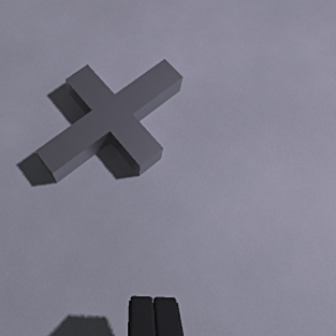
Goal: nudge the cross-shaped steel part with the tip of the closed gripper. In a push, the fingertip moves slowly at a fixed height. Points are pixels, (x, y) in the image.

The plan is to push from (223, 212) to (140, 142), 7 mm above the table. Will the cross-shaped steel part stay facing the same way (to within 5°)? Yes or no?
Yes
